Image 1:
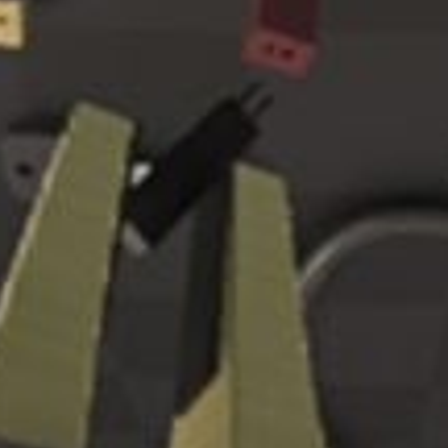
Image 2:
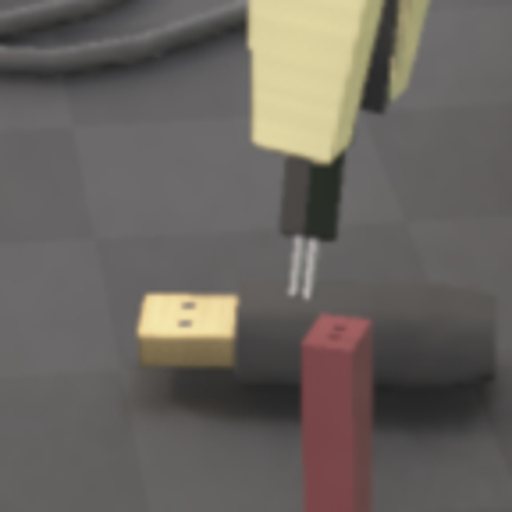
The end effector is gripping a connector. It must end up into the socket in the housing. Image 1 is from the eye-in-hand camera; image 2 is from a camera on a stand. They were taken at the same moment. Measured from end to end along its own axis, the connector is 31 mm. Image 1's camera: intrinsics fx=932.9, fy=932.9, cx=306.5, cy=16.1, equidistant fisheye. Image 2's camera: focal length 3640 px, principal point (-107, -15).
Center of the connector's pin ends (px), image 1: (265, 90)
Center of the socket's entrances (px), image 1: (279, 51)
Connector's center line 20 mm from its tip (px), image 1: (181, 177)
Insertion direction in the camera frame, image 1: [0.04, -0.65, 0.76]
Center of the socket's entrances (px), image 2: (336, 332)
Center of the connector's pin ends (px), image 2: (301, 297)
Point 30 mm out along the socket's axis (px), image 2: (333, 78)
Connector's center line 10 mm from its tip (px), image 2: (310, 207)
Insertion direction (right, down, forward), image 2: [0.05, 0.95, 0.32]
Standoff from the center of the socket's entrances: 3.7 mm
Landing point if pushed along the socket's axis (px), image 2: (302, 327)
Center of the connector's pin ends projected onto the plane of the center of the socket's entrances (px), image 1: (267, 71)

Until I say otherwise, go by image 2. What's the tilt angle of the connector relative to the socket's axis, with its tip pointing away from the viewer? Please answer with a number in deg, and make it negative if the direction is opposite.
-26

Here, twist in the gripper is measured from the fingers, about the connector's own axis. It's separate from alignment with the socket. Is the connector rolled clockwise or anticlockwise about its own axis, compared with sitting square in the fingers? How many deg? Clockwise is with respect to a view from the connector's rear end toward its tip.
Can't tell exactly from this view: somewhere between 26° clockwise and 13° anticlockwise. A closer look or another angle would help.

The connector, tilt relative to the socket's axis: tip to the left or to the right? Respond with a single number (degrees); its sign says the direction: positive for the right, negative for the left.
-6

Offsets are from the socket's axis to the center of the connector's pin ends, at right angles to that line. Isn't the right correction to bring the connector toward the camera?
Yes

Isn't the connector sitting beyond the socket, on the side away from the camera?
Yes

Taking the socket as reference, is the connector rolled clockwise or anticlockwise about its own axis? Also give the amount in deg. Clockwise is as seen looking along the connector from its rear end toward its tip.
Hard to tell from this view: probably between 36° clockwise and 3° anticlockwise. A closer look or another angle would help.
